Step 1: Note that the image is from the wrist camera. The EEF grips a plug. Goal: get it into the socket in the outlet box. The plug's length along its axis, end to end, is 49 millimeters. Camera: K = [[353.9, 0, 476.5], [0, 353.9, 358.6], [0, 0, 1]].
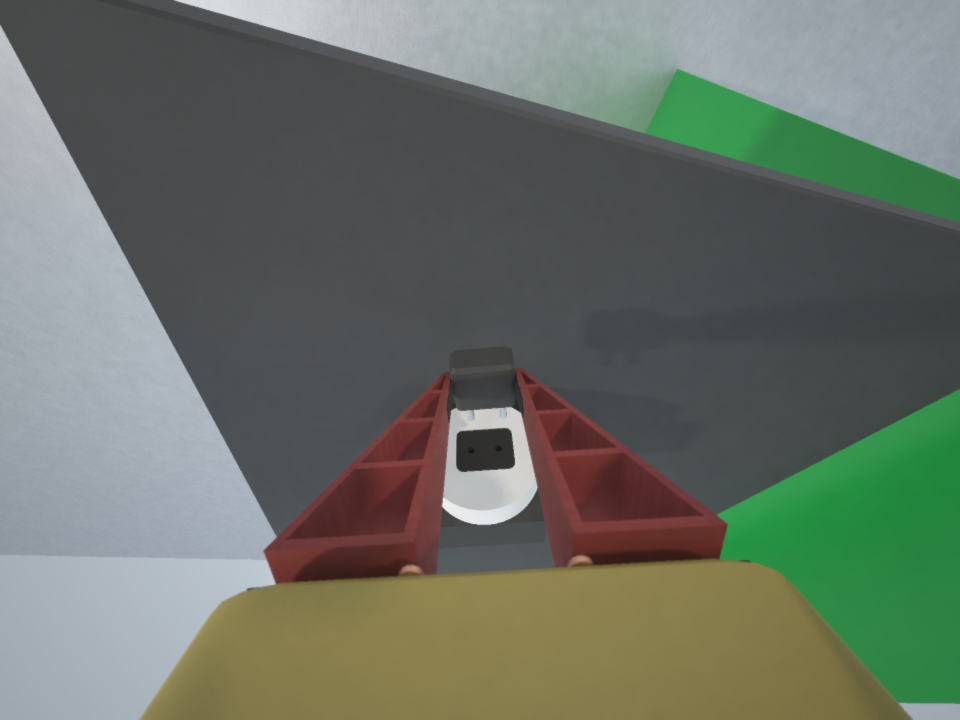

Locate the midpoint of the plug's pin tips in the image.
[487, 417]

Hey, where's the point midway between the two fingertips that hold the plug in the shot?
[483, 377]

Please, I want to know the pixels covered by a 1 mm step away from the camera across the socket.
1.3

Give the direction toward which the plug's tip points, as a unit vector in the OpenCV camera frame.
[0.08, 0.73, 0.68]

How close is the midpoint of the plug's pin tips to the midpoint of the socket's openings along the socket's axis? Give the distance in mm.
44.1 mm

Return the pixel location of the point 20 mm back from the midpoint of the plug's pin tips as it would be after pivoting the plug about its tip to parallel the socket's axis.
[485, 397]

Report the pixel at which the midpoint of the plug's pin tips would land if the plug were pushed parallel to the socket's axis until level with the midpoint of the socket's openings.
[490, 453]

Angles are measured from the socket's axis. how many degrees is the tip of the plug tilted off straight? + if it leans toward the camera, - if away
+4°

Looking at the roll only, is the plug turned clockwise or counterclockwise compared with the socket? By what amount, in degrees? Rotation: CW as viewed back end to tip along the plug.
0°

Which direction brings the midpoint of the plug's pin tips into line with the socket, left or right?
Left

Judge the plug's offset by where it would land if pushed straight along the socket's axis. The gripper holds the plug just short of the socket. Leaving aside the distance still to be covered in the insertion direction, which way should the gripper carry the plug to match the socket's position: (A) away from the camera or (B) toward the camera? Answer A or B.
A

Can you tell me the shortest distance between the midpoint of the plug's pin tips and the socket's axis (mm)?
5.3
